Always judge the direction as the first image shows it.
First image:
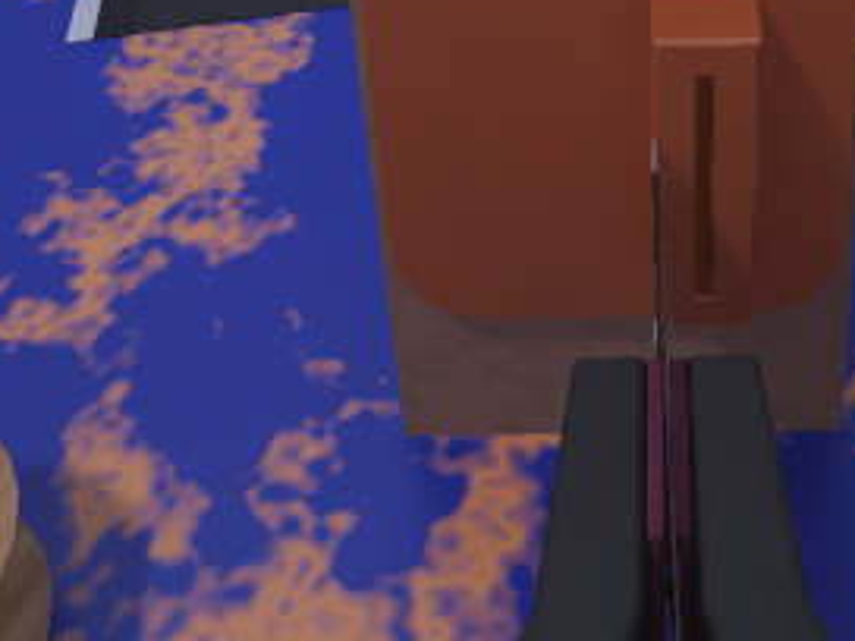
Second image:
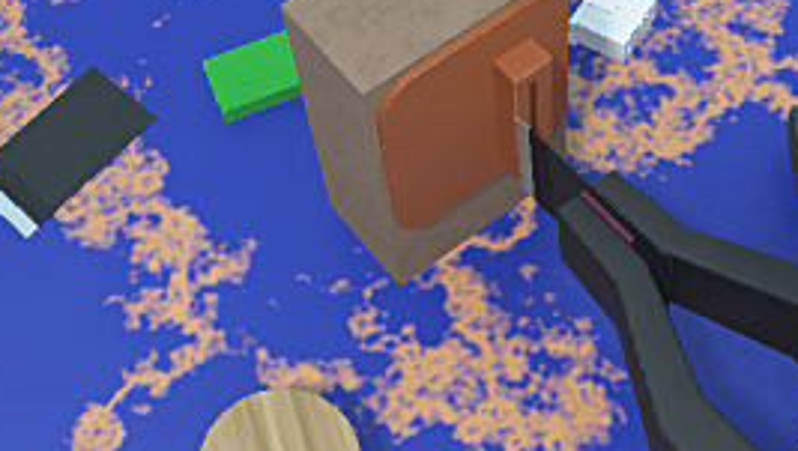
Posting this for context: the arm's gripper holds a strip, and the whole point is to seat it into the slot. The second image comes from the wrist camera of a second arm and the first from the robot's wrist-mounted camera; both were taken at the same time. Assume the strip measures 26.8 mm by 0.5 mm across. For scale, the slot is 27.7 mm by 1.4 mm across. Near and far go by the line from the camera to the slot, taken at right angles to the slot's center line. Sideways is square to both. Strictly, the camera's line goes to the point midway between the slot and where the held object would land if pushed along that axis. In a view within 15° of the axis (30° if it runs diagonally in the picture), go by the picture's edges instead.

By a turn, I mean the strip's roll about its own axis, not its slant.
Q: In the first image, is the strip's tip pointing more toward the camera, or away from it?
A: Away
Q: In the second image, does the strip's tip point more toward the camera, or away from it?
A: Away
